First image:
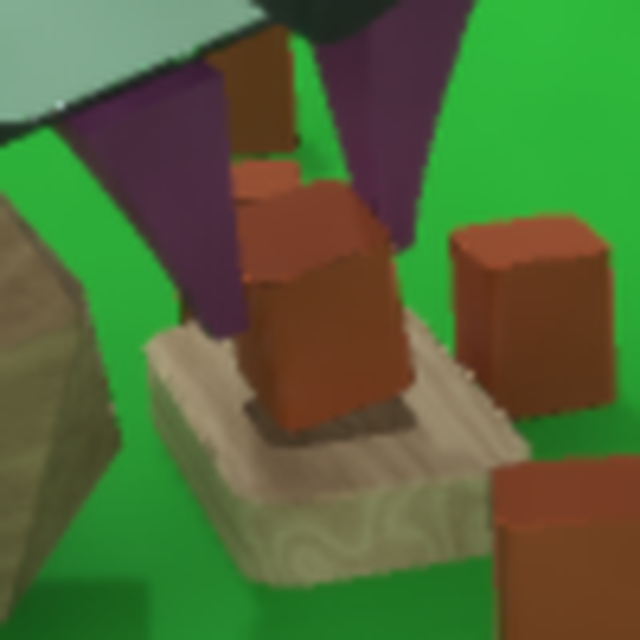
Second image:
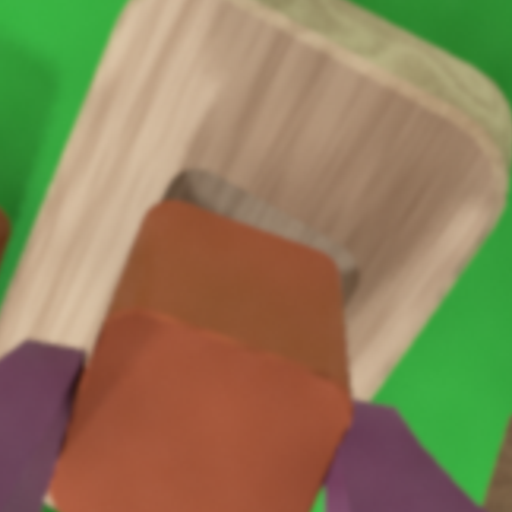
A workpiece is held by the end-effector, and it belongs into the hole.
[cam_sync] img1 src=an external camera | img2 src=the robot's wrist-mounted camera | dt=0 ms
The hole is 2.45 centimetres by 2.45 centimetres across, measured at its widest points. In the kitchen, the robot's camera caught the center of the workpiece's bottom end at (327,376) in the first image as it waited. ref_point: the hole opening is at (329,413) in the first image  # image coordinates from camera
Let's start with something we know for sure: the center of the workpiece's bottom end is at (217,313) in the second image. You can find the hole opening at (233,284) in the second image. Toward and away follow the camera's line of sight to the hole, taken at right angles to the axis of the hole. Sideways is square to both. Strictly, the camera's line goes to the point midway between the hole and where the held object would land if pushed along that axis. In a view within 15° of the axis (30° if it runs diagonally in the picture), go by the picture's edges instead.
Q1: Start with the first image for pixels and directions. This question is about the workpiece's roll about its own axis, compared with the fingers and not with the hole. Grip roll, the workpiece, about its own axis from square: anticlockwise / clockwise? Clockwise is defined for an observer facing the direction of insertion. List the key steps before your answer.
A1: Across its leading end, its midline runs from (260,400) to (392,352)
Square in the fingers, that would run from (266,406) to (386,346)
So it's rolled about 11° clockwise
Final answer: Clockwise

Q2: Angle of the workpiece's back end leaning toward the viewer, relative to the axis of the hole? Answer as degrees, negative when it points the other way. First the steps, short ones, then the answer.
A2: If it were straight, the workpiece would be seen about 70° from end-on
It's seen about 55° from end-on
Its back end leans 70 - 55 = 15° toward the viewer, so its leading end points away from the viewer
Final answer: 15

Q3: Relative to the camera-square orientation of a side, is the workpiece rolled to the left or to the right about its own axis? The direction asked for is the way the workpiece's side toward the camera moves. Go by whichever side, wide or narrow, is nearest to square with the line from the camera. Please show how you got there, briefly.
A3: Across its leading end, its midline runs from (260,400) to (392,352)
Square to the camera, that would run from (256,389) to (397,362)
So it's rolled about 16° to the right
Final answer: Right

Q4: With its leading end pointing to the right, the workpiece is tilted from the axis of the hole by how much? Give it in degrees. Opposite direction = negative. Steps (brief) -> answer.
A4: Leading end at (327,376)
20 mm back along its center line: (305,271)
If it were straight, that would be at (318,255)
The difference has a component of 13.2 px to the left
At about 6.56 px/mm, that's 13.2 / 6.56 = 2.0 mm
Its back end leans asin(2.0 / 20) = 6° that way, so its leading end points to the right
Final answer: 6

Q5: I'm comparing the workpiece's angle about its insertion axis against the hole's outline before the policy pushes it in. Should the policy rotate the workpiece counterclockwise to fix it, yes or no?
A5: No.

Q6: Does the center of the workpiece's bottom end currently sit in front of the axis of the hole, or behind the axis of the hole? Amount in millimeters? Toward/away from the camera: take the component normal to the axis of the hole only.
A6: In front, 0.1 mm
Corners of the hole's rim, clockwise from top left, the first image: (235,399), (385,377), (426,428), (271,452)
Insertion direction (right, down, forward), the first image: [0.01, 0.92, 0.38]
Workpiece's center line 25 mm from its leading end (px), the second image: (197,436)
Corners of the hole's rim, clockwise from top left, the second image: (182,155), (373,263), (280,405), (110,303)
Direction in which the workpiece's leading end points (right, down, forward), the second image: [0.14, -0.28, 0.95]
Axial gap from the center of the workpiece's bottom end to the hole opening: 6.4 mm
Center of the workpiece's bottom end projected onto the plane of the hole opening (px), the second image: (233,284)
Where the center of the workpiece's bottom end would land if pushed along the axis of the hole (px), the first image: (330,414)
